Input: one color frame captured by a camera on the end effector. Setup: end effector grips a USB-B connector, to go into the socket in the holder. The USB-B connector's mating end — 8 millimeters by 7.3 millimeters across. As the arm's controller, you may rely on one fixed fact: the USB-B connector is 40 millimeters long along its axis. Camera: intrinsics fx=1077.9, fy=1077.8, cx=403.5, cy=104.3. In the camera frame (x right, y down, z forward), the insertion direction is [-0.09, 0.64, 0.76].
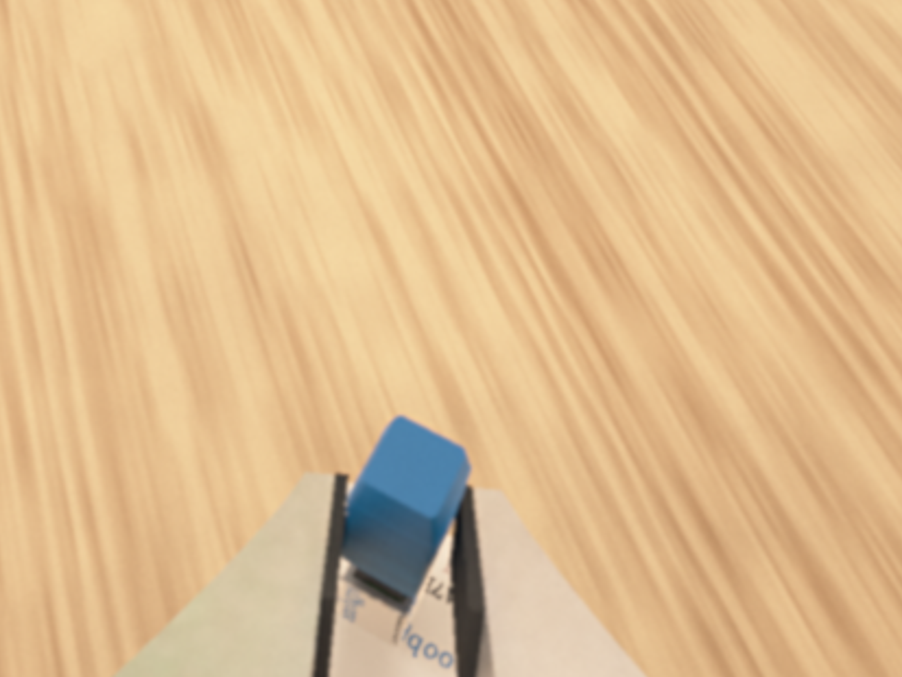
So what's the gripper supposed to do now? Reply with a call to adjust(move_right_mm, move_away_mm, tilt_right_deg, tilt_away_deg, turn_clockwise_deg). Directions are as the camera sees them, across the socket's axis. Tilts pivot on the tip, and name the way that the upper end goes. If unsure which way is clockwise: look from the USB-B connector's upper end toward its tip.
adjust(0.1, -0.1, 0, 0, 0)
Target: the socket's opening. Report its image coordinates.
(389, 566)
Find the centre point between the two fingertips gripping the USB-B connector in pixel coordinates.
(399, 516)
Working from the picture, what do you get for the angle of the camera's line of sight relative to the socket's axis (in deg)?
17°
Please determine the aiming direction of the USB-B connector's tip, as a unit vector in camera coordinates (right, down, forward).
[-0.09, 0.64, 0.76]
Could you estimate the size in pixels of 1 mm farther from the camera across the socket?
6.7
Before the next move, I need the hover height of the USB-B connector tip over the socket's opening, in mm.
0.2 mm
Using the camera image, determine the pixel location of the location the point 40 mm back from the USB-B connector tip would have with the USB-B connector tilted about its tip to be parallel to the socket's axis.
(412, 465)
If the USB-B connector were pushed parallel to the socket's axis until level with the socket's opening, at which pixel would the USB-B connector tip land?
(388, 565)
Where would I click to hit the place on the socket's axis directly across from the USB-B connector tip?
(389, 566)
